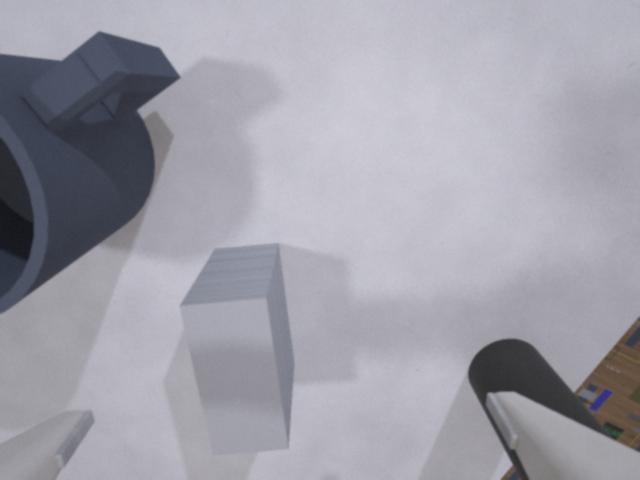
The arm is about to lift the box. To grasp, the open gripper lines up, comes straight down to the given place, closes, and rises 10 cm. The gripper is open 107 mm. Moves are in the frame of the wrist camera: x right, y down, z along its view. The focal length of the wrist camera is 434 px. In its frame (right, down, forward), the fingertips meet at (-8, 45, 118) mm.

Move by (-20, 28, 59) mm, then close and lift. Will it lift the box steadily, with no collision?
Yes

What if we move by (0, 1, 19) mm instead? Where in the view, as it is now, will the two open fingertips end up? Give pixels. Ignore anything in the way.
(125, 394) and (462, 380)

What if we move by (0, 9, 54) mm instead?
(165, 381) and (434, 370)

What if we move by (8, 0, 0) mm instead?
(122, 415) and (514, 398)

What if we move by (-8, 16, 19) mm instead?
(99, 441) and (437, 426)

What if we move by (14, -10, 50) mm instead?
(198, 337) and (473, 326)

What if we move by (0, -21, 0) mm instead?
(94, 338) and (486, 321)
